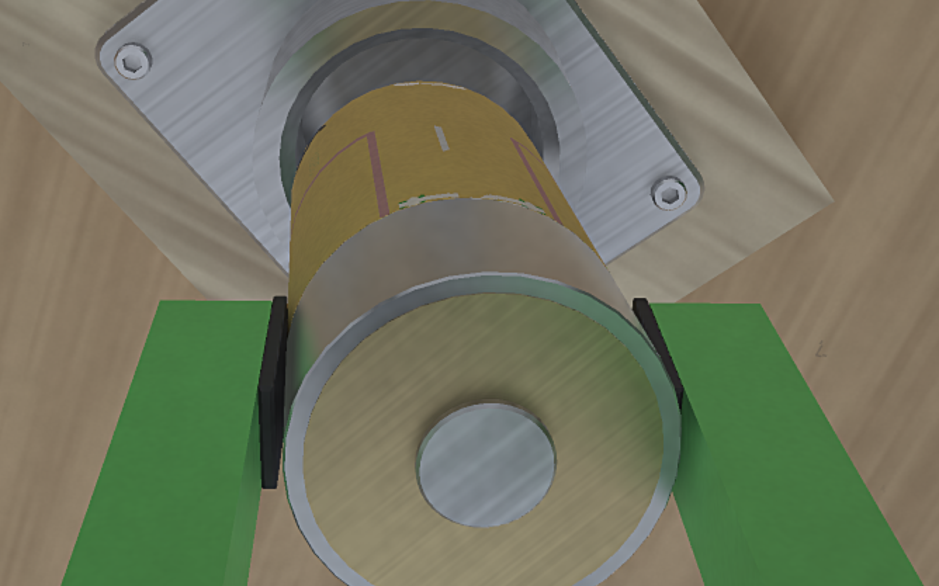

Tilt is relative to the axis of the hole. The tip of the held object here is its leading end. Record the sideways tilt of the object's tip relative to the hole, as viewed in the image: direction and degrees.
Left, 4°

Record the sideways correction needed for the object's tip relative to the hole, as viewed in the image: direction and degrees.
Right, 4°

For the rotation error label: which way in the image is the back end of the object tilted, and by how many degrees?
Right, 4°

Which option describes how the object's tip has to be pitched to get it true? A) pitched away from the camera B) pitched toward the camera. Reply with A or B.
B

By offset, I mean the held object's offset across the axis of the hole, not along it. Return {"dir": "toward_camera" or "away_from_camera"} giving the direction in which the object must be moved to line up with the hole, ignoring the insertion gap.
{"dir": "toward_camera"}

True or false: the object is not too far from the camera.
False

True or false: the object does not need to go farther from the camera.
True
